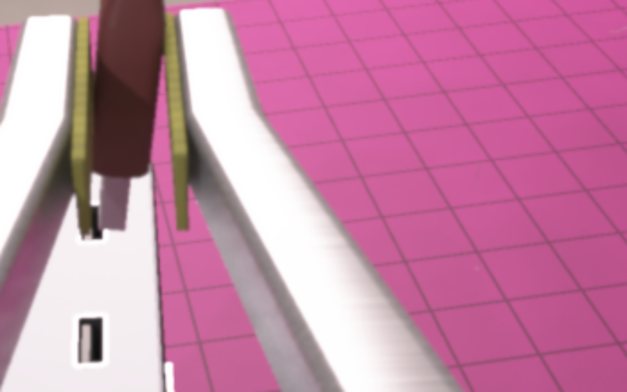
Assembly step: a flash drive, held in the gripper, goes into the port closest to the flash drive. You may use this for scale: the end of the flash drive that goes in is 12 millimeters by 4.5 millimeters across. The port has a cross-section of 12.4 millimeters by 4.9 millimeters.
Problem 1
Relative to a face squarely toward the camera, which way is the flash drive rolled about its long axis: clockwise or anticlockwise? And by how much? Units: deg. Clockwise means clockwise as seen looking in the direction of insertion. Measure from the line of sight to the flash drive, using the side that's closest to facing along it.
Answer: 3 degrees anticlockwise
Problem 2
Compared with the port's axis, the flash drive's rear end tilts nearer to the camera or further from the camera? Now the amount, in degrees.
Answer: 2 degrees further
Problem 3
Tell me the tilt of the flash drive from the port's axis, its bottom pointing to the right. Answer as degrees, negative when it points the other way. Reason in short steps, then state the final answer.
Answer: Bottom at (112, 210)
30 mm back along its center line: (128, 53)
If it were straight, that would be at (99, 56)
The difference has a component of 29.5 px to the right
At about 6.39 px/mm, that's 29.5 / 6.39 = 4.6 mm
Its rear end leans asin(4.6 / 30) = 9° that way, so its bottom points to the left
Final answer: -9
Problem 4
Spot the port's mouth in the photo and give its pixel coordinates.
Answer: (90, 339)
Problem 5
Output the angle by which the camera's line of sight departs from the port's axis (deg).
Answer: 47
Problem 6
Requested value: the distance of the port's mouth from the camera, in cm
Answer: 22.6 cm
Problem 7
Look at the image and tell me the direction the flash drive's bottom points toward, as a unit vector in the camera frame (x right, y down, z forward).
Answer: [-0.08, 0.88, 0.47]
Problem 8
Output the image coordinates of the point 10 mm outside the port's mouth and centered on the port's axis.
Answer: (86, 297)
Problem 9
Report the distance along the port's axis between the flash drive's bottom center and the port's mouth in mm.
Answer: 28.5 mm
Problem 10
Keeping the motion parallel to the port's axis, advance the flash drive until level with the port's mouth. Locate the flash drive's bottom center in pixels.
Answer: (122, 337)
